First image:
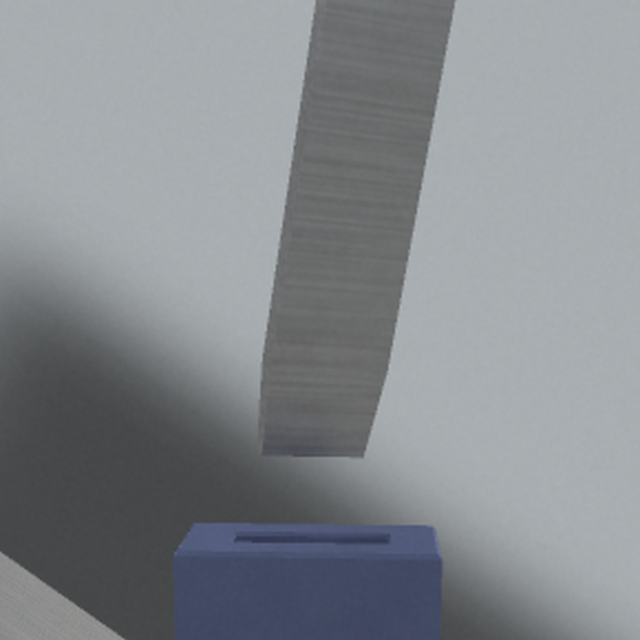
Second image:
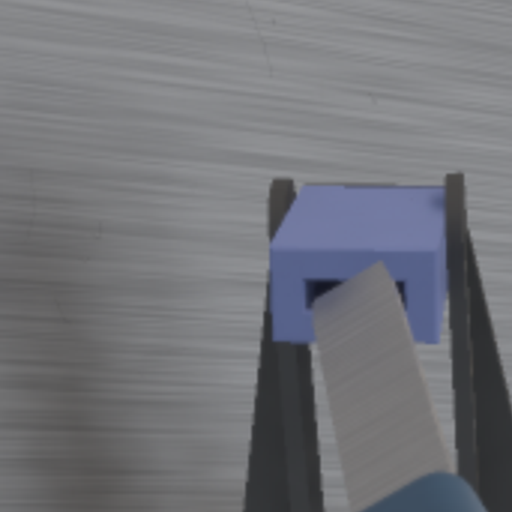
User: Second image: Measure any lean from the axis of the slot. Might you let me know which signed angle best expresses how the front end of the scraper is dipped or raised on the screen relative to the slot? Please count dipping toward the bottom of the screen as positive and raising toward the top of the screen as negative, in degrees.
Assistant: -6°

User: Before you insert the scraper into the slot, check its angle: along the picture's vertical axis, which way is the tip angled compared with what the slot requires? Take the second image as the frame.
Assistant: Up

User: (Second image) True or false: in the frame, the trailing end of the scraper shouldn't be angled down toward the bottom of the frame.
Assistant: True

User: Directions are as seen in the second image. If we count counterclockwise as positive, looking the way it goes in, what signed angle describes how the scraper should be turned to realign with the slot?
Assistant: -30°

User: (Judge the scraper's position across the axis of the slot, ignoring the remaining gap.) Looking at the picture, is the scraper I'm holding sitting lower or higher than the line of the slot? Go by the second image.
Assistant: higher

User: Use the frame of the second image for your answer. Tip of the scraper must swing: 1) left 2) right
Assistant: 2

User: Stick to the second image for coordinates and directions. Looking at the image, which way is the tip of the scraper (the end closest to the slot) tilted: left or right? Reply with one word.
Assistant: left

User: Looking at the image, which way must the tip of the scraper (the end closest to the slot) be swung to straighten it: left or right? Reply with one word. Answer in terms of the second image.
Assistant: right
